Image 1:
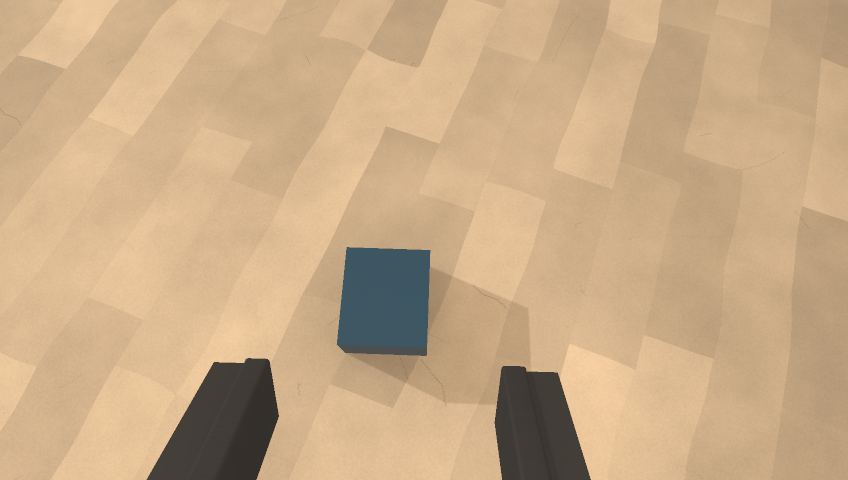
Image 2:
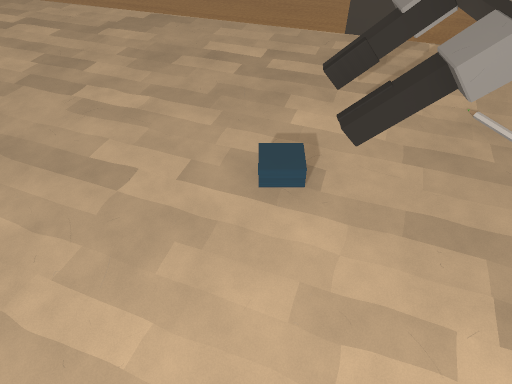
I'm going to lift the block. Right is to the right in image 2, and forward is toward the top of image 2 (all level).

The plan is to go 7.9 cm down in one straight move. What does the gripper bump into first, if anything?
The table
